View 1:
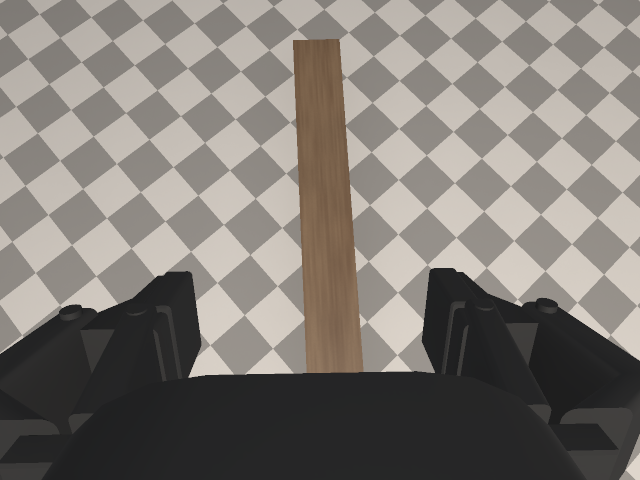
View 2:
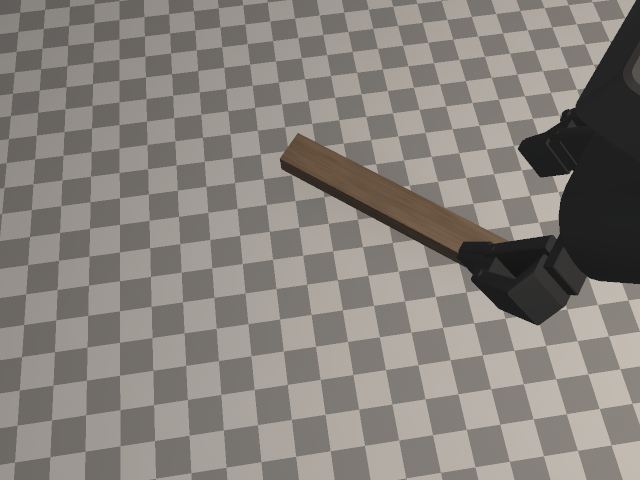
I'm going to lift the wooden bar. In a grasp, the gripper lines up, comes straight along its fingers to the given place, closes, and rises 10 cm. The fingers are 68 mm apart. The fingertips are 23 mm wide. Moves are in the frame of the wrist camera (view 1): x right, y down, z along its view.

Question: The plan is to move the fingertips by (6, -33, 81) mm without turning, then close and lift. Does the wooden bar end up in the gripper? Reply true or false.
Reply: false

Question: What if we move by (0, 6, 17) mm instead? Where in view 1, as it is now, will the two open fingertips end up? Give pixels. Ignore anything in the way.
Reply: (213, 318) and (411, 315)

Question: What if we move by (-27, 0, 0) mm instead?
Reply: (108, 309) and (335, 306)
